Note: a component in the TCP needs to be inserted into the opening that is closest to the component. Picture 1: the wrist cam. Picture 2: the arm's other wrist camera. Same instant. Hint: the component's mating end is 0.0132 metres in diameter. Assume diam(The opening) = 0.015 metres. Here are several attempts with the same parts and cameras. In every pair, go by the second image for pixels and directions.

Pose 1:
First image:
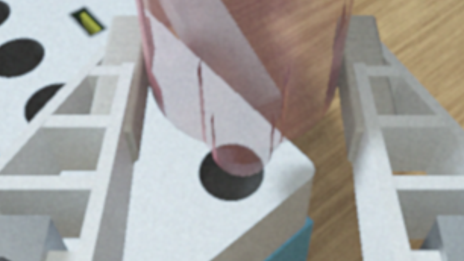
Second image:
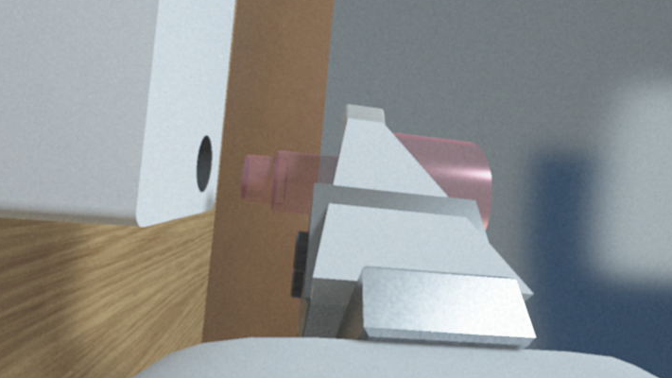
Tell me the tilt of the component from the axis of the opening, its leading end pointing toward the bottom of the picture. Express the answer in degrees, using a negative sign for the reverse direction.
-1
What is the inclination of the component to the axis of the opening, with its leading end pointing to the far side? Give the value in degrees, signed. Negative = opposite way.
0
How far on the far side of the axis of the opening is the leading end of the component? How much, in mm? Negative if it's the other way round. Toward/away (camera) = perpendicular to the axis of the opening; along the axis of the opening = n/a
1

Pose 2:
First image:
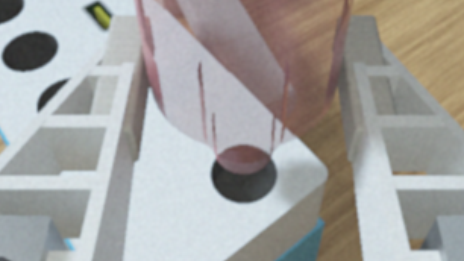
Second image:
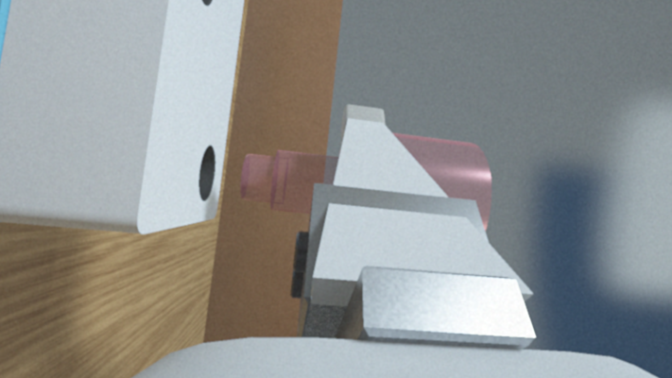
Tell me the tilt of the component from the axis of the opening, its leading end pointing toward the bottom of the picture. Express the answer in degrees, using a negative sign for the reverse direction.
0
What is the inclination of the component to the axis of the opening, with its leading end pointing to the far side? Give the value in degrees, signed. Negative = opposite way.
0
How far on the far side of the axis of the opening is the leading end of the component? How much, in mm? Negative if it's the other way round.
0

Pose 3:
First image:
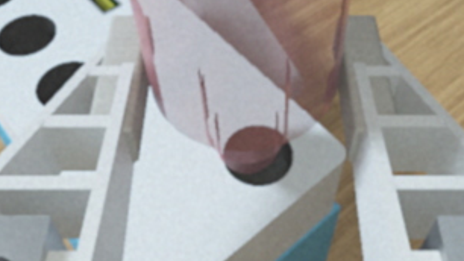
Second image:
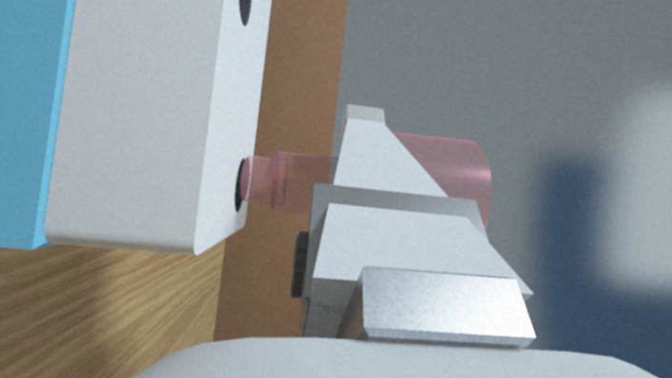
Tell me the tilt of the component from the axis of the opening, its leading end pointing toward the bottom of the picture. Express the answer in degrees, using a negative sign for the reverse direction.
1
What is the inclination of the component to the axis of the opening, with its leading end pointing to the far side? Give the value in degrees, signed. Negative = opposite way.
2
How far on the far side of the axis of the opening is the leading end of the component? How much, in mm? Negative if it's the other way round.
-1
